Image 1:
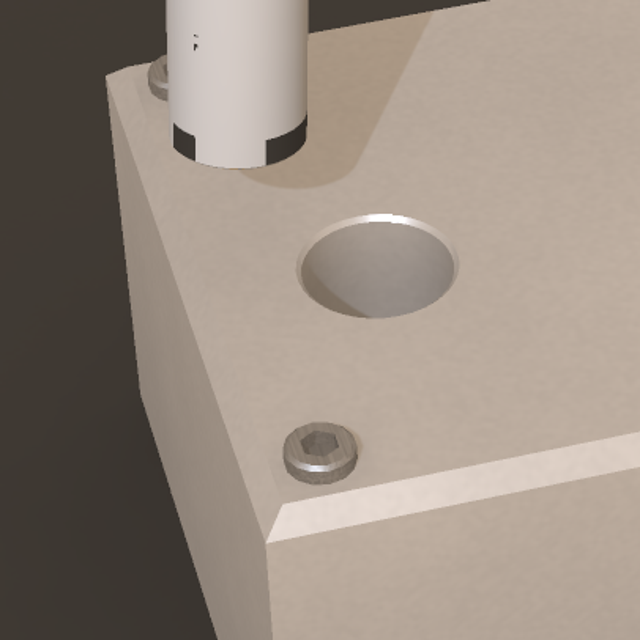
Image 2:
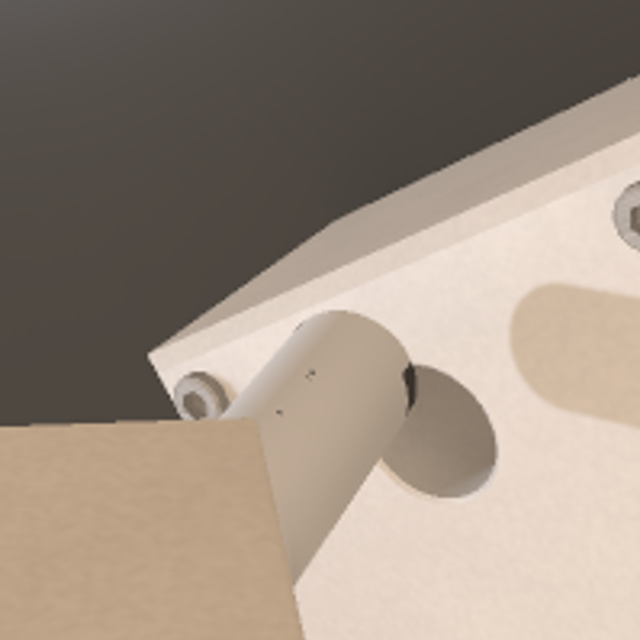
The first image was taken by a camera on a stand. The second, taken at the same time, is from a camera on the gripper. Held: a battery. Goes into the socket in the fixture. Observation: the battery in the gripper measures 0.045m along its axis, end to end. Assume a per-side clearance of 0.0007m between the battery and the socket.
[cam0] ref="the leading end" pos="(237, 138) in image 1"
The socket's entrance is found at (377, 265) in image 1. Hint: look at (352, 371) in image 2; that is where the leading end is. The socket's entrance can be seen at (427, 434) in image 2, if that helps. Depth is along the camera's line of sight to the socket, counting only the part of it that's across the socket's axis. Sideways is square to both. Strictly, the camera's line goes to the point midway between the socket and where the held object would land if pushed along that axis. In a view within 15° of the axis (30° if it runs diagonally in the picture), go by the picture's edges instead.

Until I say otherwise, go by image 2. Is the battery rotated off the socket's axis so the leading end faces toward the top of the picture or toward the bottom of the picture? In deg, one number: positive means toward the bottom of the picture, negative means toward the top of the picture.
-7
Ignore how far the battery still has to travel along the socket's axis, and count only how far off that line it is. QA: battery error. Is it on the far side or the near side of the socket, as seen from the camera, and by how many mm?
Near side, 7.6 mm
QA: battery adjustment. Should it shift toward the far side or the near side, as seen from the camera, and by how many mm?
Far side, 7.6 mm
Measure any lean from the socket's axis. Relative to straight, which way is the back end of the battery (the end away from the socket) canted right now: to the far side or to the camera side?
Camera side
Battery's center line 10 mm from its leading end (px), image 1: (237, 20)
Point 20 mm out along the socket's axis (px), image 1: (369, 54)
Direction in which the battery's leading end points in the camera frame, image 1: [0.00, 0.82, 0.58]
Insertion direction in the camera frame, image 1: [0.06, 0.73, 0.68]
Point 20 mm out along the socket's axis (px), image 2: (306, 554)
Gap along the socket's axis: 10.8 mm
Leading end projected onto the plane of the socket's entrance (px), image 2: (416, 316)
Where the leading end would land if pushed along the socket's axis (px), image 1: (246, 248)
